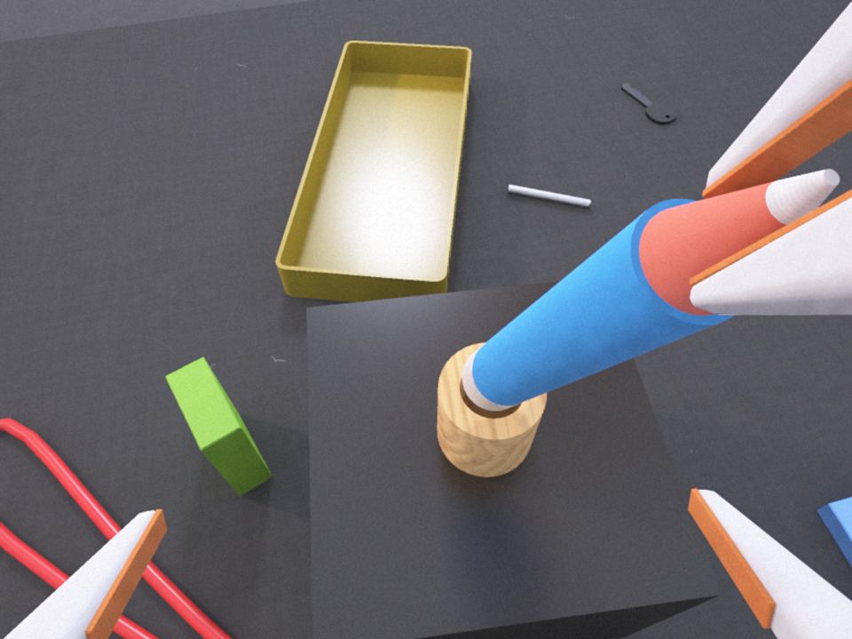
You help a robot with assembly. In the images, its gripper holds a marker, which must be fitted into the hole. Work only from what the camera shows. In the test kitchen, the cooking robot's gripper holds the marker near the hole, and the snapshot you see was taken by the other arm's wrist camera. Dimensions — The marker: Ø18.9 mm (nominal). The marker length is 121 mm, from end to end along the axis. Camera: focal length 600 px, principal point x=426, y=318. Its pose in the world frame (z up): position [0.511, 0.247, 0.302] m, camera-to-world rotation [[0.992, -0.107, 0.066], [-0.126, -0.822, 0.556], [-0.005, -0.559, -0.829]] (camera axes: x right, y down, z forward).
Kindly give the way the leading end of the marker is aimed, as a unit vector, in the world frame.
[-0.15, 0.33, -0.93]
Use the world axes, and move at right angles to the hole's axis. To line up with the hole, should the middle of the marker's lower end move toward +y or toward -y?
+y
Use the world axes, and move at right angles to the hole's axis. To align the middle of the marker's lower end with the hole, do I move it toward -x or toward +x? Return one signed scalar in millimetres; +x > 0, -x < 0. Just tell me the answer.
0.9
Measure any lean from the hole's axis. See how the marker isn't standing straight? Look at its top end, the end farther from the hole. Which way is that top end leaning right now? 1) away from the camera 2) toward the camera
2
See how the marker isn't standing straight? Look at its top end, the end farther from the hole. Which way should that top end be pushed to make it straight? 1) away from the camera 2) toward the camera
1
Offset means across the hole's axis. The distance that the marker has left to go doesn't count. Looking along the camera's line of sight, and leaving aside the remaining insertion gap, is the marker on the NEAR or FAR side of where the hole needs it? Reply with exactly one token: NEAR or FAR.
NEAR
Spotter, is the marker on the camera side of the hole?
Yes
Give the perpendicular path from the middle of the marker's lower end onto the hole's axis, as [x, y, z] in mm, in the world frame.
[0.9, 1.1, 0.0]
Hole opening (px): x=492, y=388
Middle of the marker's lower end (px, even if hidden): x=492, y=379
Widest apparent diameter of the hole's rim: 66 px
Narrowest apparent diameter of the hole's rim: 58 px
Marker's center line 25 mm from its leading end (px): x=520, y=362
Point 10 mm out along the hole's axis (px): x=495, y=372
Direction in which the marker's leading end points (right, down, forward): [-0.18, 0.27, 0.95]
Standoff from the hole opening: 8.3 mm
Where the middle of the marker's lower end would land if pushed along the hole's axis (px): x=490, y=392
